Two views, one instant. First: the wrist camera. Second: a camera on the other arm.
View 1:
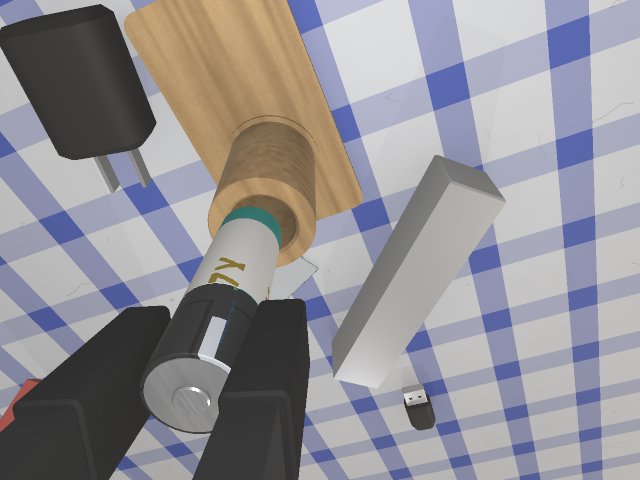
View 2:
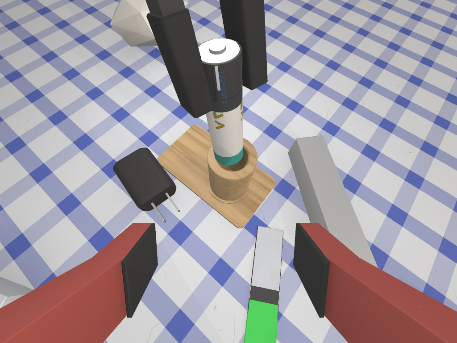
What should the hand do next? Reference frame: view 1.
Tilt the gripped piece's back end 3.8° right and 8.5° to the far side, pivoting on its leading end. Shift the gripped piece 2.8 mm right. Then guide it straight in.
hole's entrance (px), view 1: [262, 226]
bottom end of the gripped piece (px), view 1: [251, 234]
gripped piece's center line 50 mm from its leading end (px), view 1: [212, 340]
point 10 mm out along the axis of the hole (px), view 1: [259, 245]
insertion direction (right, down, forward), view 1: [-0.02, -0.57, 0.82]
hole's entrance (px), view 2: [232, 156]
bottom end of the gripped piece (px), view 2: [228, 153]
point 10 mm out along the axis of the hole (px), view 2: [233, 148]
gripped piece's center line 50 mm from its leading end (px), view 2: [221, 85]
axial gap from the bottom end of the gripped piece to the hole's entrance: 4.8 mm
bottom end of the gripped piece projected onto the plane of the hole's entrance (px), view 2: [228, 157]
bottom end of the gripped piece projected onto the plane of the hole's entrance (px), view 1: [252, 225]
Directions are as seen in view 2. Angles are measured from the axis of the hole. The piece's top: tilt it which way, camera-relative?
Toward the camera.
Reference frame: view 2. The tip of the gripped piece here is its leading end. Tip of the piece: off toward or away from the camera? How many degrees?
Toward, 6.4°
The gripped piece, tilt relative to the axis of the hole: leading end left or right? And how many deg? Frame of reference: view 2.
right, 6.8°
